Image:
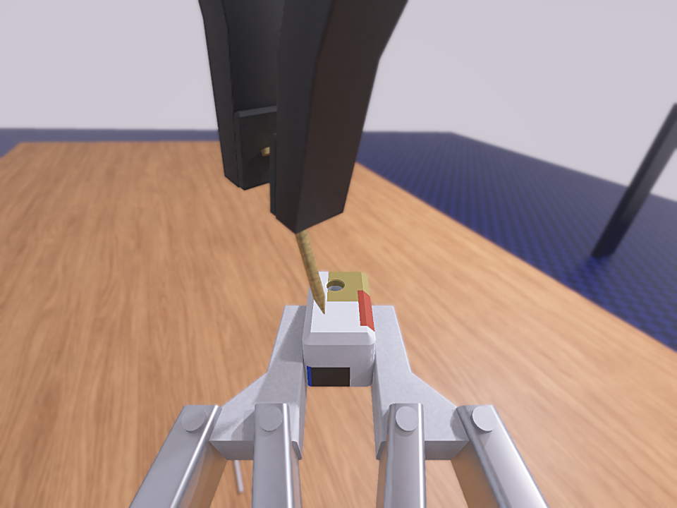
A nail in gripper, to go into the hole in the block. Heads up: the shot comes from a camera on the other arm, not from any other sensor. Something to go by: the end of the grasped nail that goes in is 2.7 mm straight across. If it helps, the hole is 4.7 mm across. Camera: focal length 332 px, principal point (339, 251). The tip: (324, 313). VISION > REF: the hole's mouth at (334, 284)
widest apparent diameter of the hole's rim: 17 px
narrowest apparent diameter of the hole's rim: 10 px
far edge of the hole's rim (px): (334, 279)
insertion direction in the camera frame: [0.00, 0.86, 0.50]
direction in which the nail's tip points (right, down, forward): [0.25, 0.94, 0.24]
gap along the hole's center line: 3.8 mm
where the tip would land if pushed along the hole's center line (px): (324, 326)
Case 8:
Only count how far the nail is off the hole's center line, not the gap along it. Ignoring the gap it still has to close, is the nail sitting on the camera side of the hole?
Yes
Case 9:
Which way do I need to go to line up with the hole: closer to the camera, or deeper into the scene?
Deeper into the scene.
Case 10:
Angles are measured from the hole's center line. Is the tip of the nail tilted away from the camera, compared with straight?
No
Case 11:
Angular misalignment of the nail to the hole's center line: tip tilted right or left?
right
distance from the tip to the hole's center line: 16.1 mm
